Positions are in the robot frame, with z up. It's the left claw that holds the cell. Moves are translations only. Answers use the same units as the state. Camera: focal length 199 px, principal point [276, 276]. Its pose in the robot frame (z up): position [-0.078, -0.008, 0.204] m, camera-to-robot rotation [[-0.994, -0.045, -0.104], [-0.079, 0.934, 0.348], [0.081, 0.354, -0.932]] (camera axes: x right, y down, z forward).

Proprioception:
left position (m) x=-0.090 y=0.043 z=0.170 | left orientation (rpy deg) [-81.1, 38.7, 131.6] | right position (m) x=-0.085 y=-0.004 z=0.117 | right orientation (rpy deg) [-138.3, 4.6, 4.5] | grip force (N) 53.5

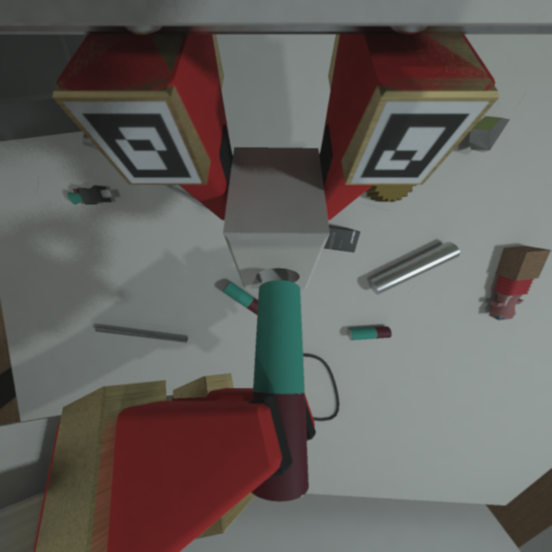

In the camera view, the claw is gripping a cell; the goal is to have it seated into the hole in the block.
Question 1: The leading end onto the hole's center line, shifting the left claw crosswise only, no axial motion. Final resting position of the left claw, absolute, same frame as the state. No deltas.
x=-0.090 y=0.047 z=0.166
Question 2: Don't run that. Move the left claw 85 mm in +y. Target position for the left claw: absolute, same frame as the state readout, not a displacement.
x=-0.090 y=0.128 z=0.170
